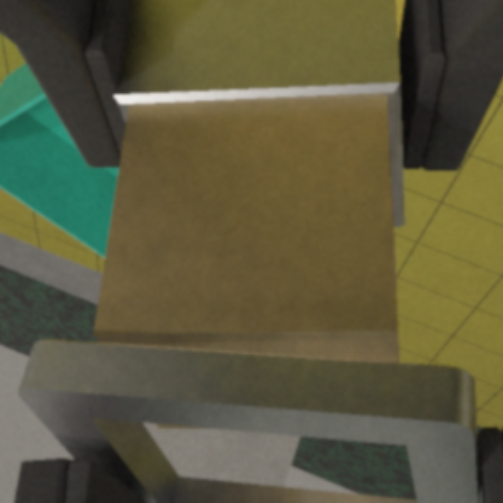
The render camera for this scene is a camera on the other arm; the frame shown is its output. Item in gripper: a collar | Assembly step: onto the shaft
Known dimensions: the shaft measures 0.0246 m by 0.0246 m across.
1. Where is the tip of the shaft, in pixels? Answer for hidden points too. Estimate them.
(262, 385)
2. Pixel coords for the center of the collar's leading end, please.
(278, 439)
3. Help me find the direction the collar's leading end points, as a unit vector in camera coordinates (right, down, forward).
[0.15, -0.76, 0.63]
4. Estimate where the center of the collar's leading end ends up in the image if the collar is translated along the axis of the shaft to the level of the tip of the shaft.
(280, 391)
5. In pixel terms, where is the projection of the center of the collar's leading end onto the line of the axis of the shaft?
(260, 433)
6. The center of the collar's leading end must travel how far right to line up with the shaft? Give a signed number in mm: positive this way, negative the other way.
-2
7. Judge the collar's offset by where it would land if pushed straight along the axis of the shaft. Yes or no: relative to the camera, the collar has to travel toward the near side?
Yes
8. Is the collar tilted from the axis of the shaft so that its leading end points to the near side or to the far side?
far side
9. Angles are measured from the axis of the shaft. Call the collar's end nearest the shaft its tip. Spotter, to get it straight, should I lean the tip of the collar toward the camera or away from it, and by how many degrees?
Toward the camera, 3°
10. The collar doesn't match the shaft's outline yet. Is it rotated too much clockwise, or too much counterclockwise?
It's rotated too much counterclockwise.
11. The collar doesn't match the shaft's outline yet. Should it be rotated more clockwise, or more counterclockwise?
It should be rotated more clockwise.
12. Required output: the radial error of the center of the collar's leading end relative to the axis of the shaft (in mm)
2 mm
